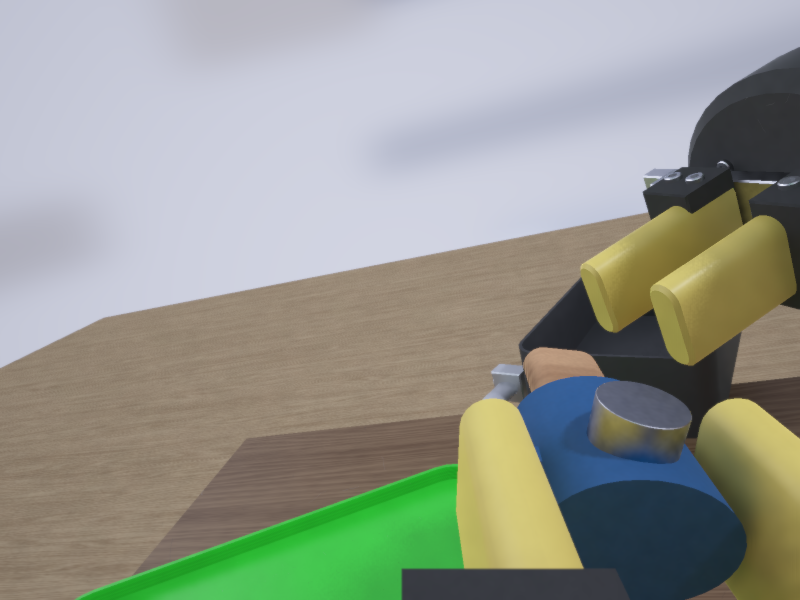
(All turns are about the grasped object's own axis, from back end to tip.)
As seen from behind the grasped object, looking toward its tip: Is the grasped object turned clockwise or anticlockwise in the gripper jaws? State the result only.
Clockwise
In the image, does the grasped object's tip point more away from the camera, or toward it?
Away
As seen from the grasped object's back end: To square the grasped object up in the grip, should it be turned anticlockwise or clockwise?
Anticlockwise
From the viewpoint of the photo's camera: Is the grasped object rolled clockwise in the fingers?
Yes
